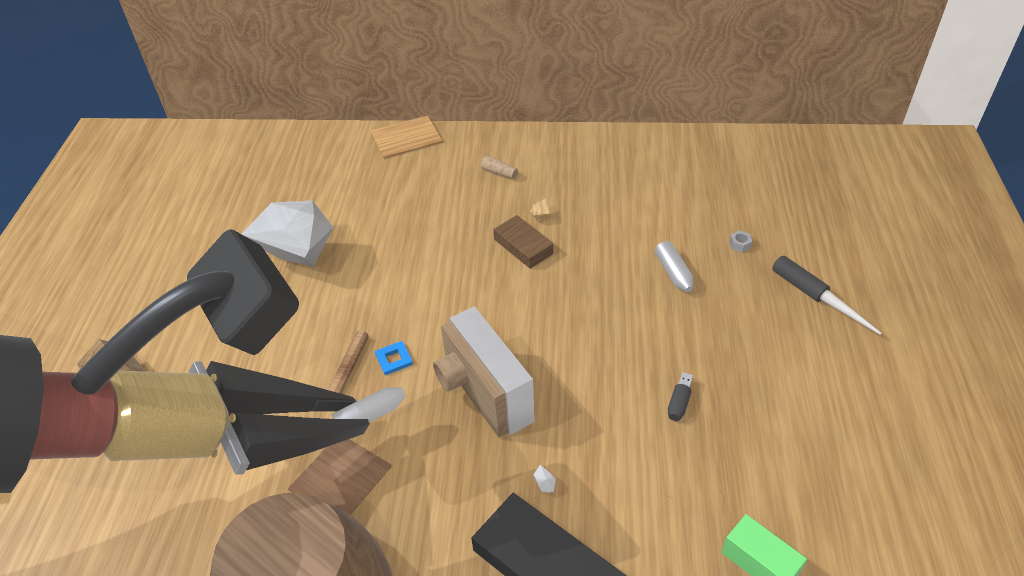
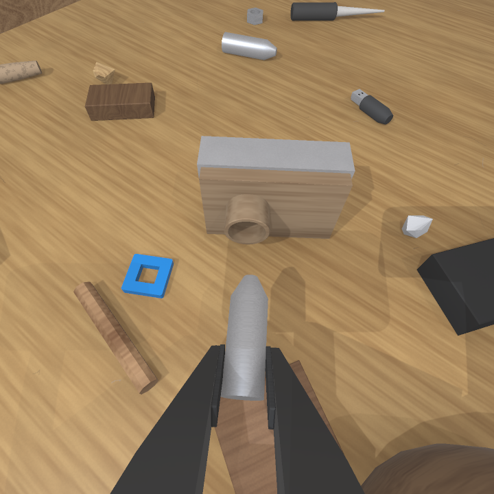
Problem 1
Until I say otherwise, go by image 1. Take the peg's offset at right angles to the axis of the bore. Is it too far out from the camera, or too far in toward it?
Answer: Too far in toward the camera, 7.9 mm.
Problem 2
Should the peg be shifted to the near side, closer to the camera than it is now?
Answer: No
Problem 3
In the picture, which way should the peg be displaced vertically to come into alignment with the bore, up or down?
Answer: Down
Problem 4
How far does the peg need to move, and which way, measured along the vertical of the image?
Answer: 2.5 mm toward the bottom
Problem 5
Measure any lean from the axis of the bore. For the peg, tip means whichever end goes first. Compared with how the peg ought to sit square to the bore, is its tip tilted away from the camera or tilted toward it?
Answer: Toward it
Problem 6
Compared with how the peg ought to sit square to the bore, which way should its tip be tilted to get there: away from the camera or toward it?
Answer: Away from the camera
